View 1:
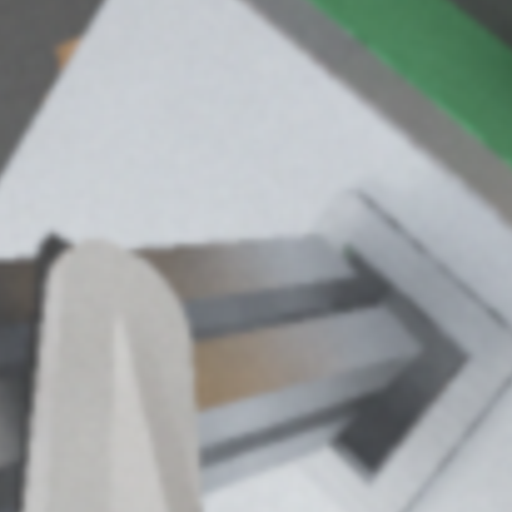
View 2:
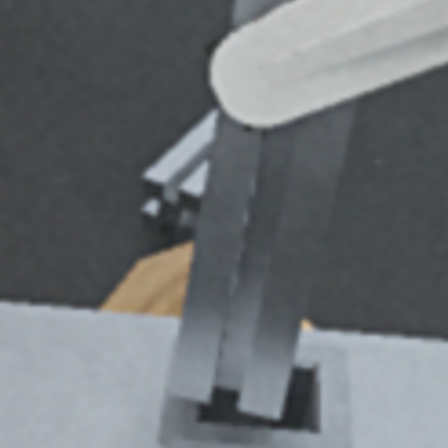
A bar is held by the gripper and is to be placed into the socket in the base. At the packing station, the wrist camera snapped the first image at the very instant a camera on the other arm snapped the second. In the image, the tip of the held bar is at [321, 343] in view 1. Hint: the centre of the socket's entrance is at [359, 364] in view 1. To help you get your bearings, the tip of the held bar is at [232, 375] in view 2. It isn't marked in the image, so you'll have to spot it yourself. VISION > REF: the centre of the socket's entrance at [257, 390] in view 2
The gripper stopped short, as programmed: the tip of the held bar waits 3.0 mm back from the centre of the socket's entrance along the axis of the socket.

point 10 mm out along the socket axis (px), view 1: [320, 369]
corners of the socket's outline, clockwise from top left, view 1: [349, 252], [461, 356], [368, 476], [264, 371]
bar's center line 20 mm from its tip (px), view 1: [245, 361]
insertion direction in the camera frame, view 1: [0.56, 0.02, 0.83]
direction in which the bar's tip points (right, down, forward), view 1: [0.51, -0.03, 0.86]
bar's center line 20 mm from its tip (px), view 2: [252, 280]
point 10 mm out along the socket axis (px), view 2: [263, 344]
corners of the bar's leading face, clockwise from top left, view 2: [189, 334], [293, 358], [279, 419], [167, 393]
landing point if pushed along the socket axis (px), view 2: [230, 388]
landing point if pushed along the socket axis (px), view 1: [332, 342]

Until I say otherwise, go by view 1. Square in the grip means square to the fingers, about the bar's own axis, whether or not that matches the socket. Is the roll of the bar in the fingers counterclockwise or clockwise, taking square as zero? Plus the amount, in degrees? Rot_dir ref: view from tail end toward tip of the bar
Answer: 11.8° counterclockwise

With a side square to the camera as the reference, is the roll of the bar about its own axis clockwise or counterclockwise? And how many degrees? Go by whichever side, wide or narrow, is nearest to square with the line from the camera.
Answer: 30.2° counterclockwise

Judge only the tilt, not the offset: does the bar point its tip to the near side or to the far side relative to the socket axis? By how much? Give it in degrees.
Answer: 3.3° to the far side

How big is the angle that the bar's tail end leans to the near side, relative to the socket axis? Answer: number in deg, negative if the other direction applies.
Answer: 3.3

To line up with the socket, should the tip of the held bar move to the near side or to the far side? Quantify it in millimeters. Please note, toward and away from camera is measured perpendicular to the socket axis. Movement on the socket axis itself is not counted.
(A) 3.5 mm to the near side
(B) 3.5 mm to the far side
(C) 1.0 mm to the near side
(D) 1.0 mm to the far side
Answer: A

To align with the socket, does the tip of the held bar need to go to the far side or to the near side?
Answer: near side

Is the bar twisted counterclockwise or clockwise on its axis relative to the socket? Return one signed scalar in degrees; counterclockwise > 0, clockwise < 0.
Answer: -7.3

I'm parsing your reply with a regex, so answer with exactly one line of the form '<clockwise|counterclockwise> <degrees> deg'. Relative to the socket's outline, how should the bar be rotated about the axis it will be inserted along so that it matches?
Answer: counterclockwise 7.3 deg

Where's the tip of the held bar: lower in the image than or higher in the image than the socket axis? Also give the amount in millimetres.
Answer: 3.3 mm higher

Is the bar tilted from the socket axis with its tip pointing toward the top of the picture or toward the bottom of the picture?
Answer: up

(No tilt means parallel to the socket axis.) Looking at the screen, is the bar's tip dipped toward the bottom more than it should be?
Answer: No
